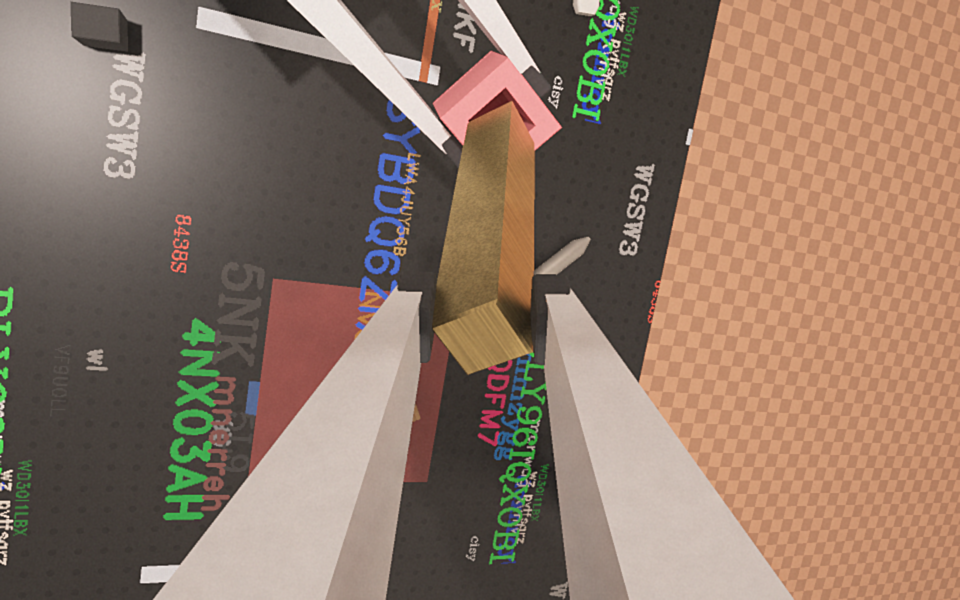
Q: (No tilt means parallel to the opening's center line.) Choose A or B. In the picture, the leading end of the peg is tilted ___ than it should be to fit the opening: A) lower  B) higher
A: B

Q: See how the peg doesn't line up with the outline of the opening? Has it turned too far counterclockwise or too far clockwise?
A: clockwise

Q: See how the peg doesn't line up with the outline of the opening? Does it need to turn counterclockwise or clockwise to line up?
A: counterclockwise

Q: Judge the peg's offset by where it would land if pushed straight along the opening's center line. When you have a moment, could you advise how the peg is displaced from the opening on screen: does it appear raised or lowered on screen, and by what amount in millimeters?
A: Lowered, 1 mm

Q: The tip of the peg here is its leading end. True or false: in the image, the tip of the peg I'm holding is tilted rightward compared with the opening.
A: True

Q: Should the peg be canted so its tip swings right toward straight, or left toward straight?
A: Left

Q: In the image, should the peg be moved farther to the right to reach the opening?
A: Yes

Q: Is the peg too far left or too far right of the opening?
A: left

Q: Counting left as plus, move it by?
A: -2 mm

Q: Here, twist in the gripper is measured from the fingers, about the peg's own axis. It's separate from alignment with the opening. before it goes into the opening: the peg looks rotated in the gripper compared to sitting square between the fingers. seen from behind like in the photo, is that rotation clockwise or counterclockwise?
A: counterclockwise

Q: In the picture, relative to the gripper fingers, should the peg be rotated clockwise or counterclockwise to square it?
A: It should be rotated clockwise.

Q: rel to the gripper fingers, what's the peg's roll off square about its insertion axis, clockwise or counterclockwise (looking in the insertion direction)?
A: counterclockwise
